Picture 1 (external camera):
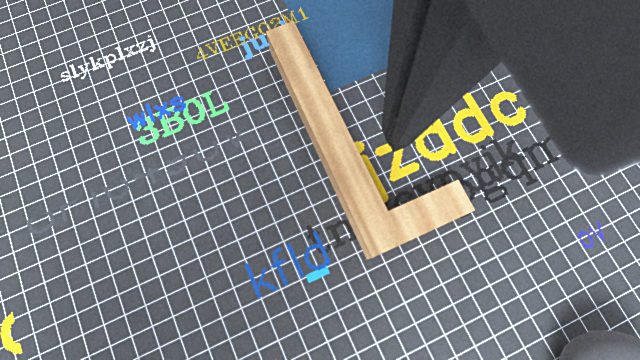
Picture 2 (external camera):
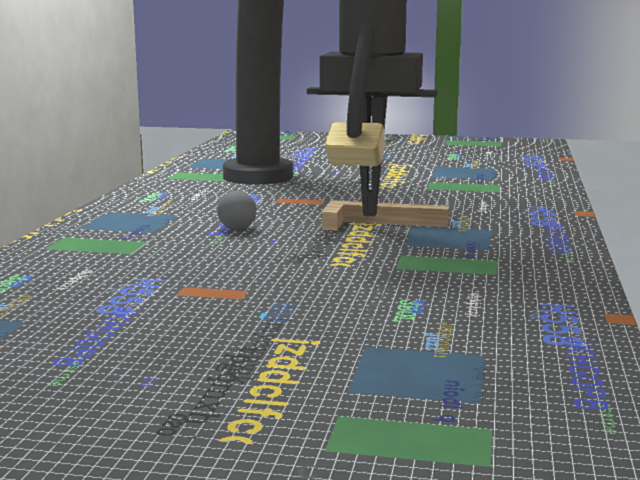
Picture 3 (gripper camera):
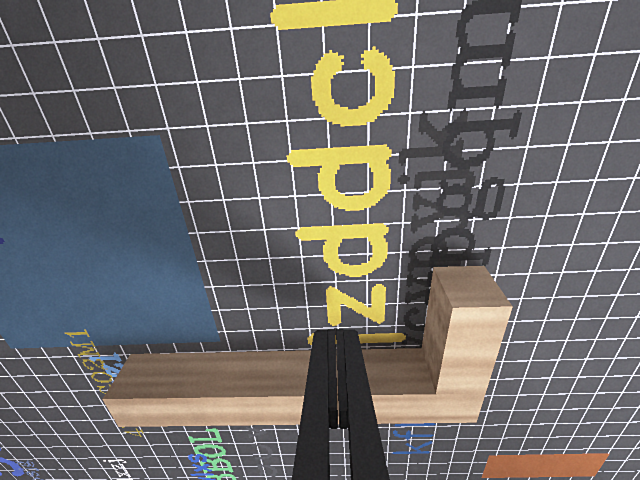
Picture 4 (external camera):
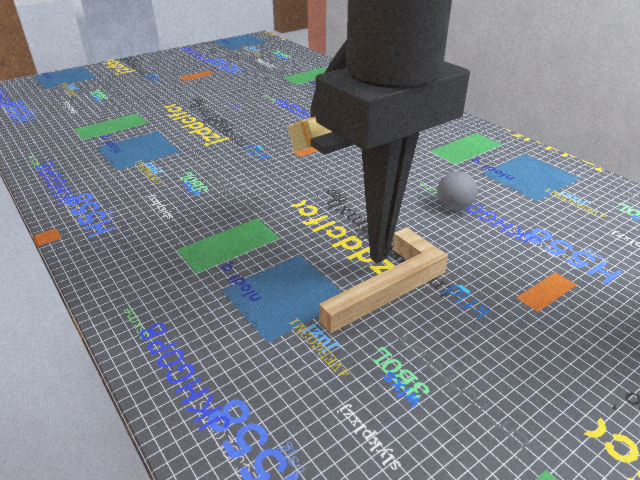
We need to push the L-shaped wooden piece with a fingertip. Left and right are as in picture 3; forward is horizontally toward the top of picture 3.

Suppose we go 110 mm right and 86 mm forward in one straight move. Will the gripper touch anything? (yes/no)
yes
